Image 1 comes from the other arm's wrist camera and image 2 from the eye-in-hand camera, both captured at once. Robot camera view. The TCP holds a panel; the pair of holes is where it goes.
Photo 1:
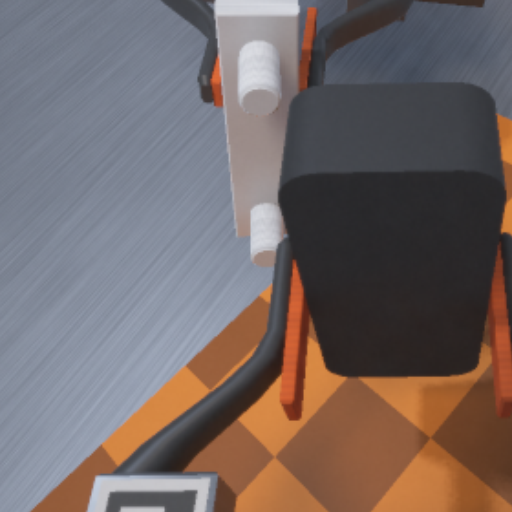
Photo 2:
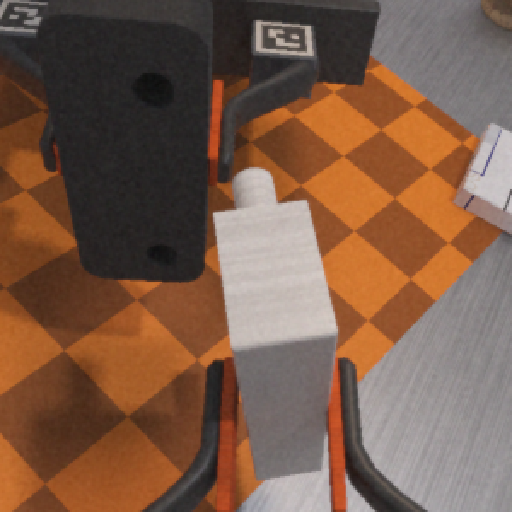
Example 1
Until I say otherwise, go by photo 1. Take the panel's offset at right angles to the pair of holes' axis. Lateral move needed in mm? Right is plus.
21.2 mm
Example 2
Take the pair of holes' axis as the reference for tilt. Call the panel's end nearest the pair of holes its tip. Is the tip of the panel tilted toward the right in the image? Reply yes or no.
yes
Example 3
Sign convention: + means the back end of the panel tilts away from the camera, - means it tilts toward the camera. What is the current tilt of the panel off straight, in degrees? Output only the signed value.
+7.1
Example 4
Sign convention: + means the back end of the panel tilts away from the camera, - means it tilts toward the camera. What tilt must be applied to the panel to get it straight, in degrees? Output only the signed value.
-7.1
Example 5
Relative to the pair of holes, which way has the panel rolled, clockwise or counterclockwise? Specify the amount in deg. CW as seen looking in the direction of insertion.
counterclockwise, 7.9°
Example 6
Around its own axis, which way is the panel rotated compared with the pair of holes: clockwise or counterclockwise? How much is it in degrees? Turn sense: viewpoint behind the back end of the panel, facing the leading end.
counterclockwise, 7.9°
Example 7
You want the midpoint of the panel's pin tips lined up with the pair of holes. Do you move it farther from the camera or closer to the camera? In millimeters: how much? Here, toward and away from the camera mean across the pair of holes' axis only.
closer, 9.9 mm
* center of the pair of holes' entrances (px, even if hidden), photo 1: (370, 225)
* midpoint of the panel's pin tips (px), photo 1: (264, 189)
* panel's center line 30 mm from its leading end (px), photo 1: (262, 94)
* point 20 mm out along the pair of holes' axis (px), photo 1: (372, 142)
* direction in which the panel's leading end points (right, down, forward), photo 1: [0.16, 0.70, -0.69]
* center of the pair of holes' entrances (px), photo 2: (158, 184)
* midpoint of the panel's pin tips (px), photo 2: (258, 253)
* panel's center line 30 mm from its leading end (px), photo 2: (279, 377)
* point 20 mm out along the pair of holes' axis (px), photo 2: (148, 251)
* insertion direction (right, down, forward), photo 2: [-0.01, -0.78, 0.63]
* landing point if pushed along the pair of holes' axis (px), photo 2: (258, 211)
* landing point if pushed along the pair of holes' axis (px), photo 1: (256, 244)
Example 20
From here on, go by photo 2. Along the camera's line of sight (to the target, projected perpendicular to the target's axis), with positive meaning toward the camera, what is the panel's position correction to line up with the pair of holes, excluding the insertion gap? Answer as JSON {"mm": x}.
{"mm": 5.6}
